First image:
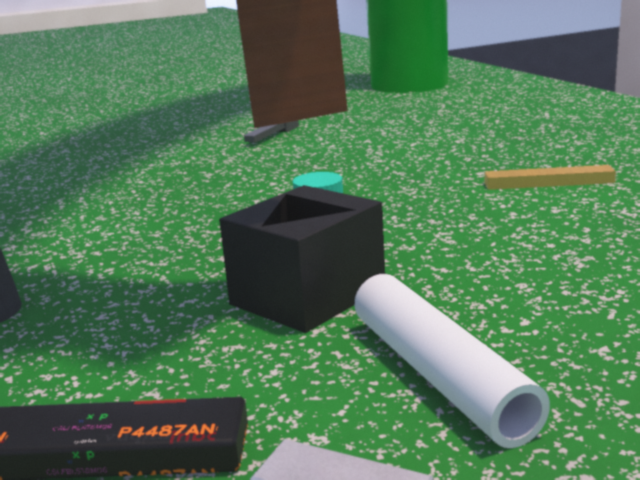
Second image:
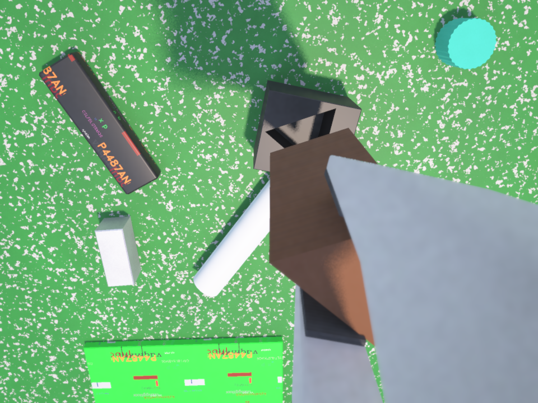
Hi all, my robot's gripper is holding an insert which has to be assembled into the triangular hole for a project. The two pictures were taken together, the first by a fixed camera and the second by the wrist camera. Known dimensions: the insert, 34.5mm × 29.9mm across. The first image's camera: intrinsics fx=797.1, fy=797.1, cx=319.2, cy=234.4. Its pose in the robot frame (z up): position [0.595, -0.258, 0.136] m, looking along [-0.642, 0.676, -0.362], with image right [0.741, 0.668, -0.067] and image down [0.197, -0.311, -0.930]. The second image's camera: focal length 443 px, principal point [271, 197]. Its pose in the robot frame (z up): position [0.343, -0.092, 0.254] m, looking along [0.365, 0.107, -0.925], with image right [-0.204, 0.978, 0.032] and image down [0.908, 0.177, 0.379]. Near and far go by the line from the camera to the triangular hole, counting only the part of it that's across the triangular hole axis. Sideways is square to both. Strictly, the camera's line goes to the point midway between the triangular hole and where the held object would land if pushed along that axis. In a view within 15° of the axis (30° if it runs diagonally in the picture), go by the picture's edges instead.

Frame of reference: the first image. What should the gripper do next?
Tilt the insert's back end 3° to the right, pivoting on its tip. Then push it straight in.
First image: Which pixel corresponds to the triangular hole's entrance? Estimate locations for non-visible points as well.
[301, 209]
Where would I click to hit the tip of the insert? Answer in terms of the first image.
[293, 114]
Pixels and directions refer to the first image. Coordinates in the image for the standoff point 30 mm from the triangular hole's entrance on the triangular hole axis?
[295, 132]
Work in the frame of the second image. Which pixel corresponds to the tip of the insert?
[315, 162]
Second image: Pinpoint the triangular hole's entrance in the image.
[306, 139]
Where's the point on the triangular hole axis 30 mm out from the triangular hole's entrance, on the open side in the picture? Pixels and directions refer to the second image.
[313, 157]
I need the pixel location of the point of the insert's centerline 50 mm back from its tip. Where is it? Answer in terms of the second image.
[329, 204]
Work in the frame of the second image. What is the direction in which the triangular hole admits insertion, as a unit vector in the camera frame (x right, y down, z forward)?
[-0.03, -0.38, 0.92]
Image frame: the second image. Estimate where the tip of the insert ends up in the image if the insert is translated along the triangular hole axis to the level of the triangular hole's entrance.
[306, 139]
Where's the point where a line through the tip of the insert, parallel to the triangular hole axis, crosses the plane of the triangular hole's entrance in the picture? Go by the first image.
[301, 209]
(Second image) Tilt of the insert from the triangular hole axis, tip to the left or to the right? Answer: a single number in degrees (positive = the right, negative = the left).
+1
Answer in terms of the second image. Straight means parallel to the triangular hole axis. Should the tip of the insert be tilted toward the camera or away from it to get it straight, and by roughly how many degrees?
Toward the camera, 2°
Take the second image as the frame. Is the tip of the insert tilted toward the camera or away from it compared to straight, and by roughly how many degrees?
Away from the camera, 2°
